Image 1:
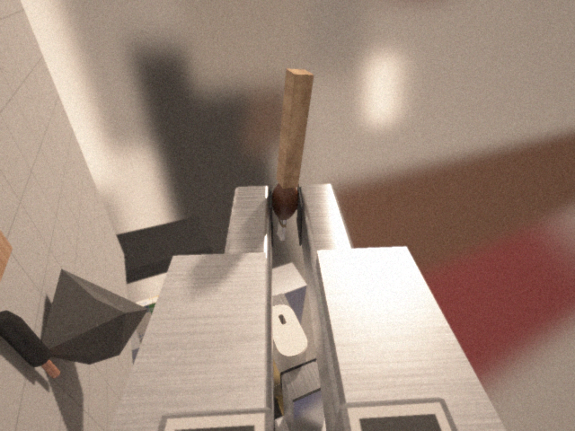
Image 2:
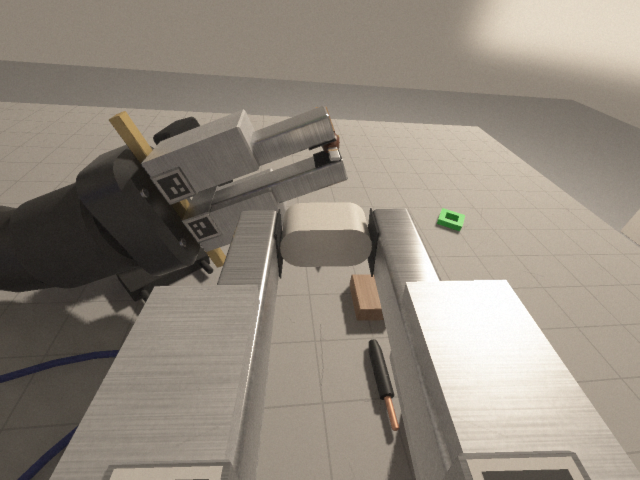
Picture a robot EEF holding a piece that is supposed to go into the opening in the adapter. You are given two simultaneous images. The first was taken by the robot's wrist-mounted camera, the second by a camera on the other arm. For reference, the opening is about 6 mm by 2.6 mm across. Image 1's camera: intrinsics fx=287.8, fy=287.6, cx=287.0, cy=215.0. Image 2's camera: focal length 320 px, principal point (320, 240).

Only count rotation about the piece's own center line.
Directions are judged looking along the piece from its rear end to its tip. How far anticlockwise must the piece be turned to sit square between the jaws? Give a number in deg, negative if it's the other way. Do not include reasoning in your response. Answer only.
-17
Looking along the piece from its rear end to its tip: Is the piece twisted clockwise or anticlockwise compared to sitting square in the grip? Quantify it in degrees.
17 degrees anticlockwise
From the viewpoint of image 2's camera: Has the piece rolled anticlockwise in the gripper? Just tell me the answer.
no
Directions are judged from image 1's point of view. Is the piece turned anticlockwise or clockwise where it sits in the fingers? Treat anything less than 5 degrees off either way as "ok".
anticlockwise
